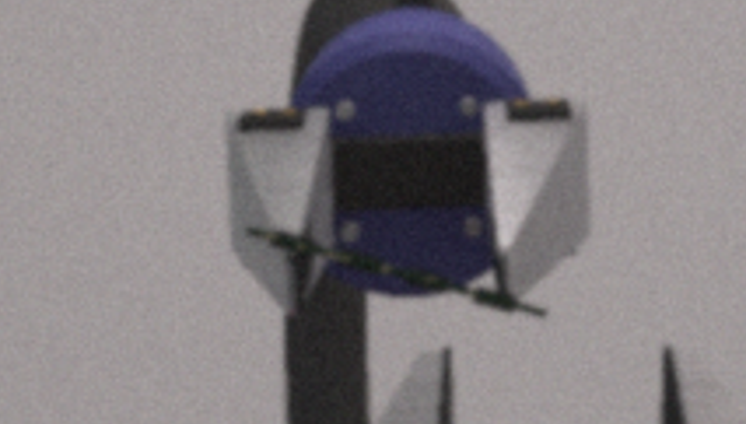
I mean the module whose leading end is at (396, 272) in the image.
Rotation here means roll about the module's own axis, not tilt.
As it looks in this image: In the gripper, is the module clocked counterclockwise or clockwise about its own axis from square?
Clockwise
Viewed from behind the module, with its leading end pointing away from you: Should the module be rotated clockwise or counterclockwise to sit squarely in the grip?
Clockwise
